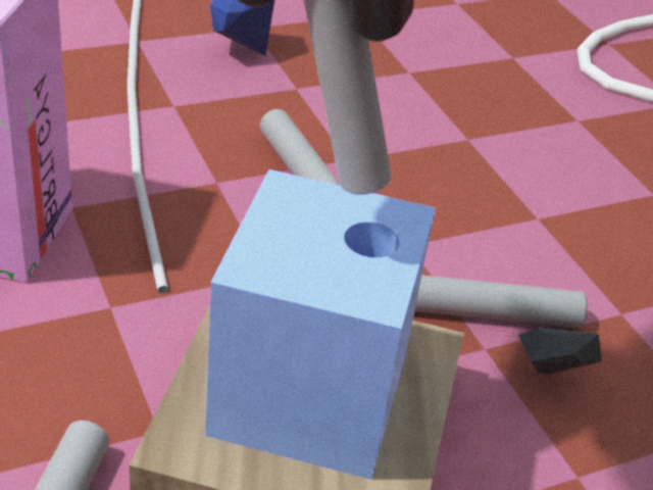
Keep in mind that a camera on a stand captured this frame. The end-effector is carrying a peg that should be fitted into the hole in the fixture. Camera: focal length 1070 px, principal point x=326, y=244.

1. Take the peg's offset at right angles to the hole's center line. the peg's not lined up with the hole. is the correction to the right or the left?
to the right
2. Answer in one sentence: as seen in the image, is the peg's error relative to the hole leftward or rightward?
Its error is leftward.
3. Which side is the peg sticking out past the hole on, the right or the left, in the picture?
left
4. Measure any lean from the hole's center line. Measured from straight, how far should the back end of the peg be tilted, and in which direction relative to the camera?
6°, toward the camera
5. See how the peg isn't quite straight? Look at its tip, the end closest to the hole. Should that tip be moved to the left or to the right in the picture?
Left
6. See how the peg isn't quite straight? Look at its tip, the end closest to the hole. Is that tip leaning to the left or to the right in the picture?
Right
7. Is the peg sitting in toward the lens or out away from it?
in
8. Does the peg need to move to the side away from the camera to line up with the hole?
Yes
